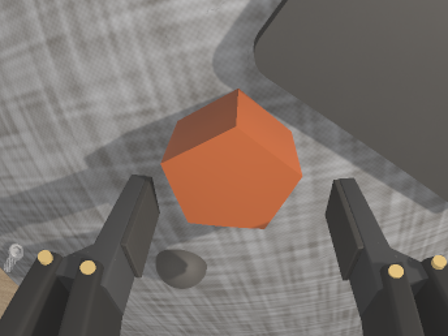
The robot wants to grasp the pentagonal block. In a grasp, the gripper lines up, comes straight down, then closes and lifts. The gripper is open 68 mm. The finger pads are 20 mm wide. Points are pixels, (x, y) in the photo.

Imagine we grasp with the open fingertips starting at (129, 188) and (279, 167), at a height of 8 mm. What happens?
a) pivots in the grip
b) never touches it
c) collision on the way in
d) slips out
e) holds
c
